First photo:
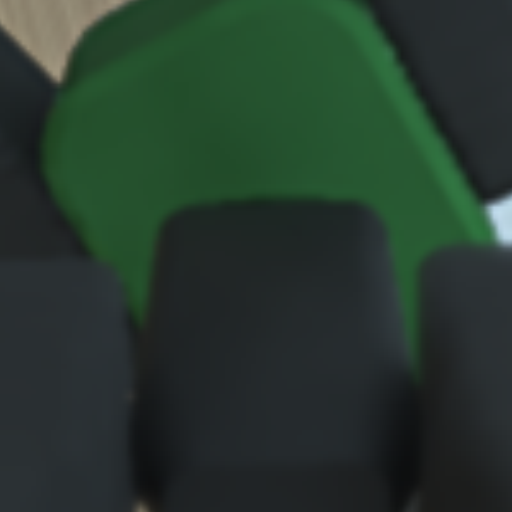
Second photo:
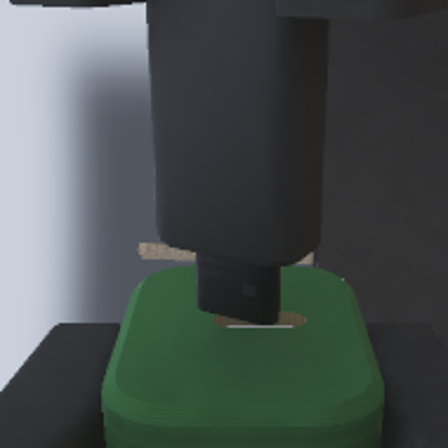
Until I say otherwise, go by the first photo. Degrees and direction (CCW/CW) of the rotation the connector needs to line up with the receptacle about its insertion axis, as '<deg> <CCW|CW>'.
28 CCW
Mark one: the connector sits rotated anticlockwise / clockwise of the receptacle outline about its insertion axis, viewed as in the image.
clockwise
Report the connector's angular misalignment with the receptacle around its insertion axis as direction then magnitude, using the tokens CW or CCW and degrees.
CW 28
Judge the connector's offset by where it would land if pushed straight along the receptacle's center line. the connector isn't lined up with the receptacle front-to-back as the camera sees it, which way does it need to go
back, away from the camera
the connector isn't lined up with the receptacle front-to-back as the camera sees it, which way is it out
forward, toward the camera
